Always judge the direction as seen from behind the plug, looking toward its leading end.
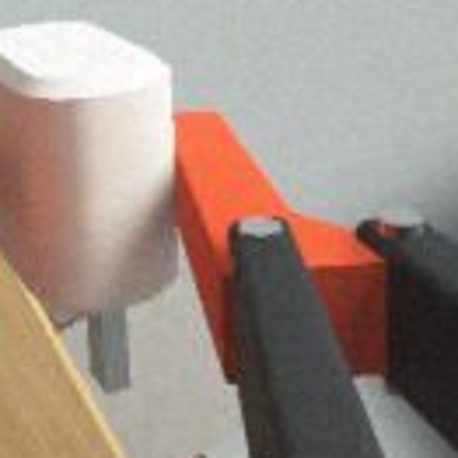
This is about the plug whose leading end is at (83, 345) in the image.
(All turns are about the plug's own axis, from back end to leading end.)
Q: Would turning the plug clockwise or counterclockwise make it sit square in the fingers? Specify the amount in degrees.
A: Clockwise, 20°
